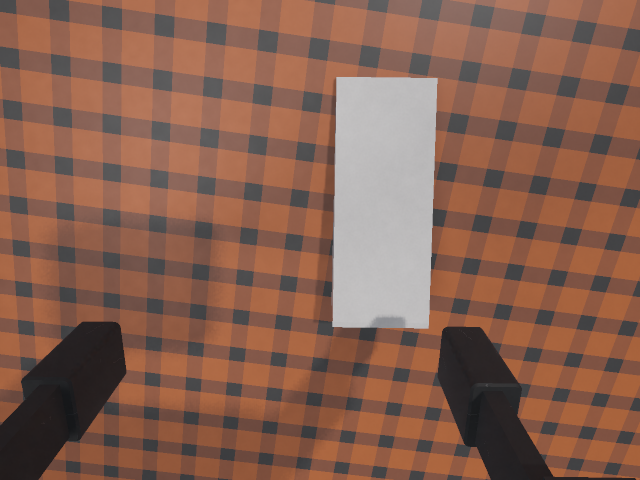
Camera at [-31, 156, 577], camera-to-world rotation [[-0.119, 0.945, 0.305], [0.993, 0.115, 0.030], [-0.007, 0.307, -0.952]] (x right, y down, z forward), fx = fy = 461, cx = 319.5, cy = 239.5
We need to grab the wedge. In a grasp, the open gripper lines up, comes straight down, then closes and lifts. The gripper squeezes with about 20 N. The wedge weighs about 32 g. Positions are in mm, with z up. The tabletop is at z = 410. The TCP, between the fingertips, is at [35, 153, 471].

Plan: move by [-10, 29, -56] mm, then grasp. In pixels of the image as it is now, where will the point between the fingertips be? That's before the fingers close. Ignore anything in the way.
[374, 256]

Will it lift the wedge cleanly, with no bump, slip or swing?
Yes.
